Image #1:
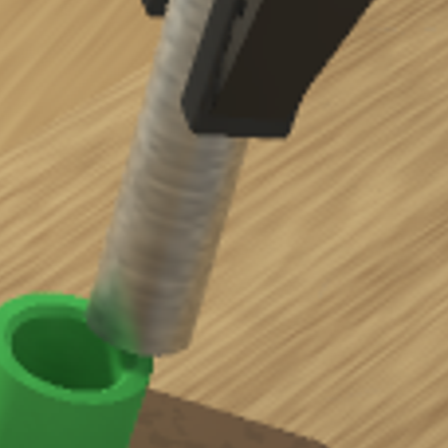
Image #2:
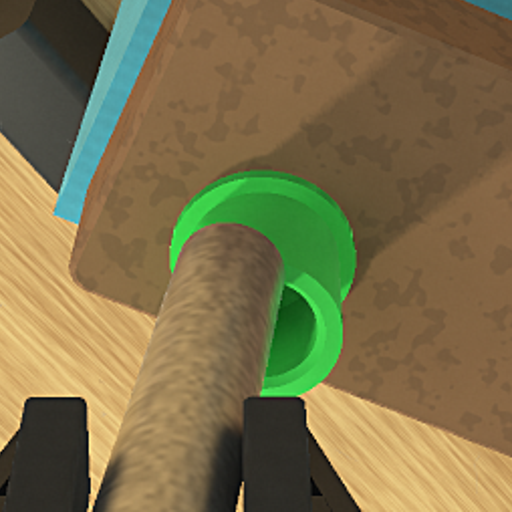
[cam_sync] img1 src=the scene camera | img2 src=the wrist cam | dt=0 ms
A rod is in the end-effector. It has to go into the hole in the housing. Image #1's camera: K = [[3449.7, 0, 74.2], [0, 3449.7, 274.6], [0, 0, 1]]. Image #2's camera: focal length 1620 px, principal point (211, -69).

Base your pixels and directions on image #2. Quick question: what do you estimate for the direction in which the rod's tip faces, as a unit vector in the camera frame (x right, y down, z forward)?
[0.15, -0.31, 0.94]

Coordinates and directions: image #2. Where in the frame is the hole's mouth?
(260, 333)

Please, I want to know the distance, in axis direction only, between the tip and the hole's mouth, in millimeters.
0.8

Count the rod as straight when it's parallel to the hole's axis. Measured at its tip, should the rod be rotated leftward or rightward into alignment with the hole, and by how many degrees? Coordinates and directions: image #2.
Leftward, 6°

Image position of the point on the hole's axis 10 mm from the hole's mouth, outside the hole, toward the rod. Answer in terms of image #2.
(259, 386)

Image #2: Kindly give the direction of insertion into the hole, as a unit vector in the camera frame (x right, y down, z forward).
[0.04, -0.33, 0.94]

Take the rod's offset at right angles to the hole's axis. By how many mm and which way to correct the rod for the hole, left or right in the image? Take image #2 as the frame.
3.6 mm right

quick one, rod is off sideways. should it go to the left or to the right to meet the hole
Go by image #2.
to the right

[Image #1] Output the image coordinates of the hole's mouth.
(70, 347)

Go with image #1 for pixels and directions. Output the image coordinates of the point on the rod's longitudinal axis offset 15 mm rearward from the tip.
(171, 208)

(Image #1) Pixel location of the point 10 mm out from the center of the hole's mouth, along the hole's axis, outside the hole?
(92, 274)

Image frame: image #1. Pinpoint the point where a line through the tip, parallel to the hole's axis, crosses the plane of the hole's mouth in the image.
(136, 331)

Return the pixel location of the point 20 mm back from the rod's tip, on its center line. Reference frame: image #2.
(202, 375)

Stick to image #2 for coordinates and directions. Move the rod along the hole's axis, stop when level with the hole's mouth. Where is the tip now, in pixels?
(231, 267)

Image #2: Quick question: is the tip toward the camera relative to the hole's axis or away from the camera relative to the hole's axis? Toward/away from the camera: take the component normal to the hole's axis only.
toward

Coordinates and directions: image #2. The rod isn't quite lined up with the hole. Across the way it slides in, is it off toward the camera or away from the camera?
toward

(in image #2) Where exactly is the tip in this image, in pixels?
(230, 271)

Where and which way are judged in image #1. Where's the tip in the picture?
(138, 325)
